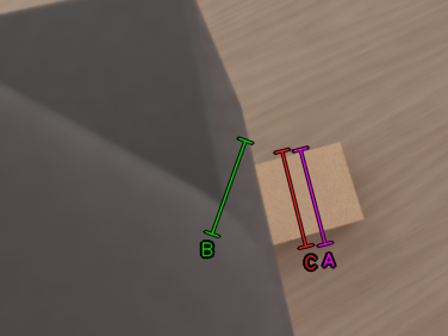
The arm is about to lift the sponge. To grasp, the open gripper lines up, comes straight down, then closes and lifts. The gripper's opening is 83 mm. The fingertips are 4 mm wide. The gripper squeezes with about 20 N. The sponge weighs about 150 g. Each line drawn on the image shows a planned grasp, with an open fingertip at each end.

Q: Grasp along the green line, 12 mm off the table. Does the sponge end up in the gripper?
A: No
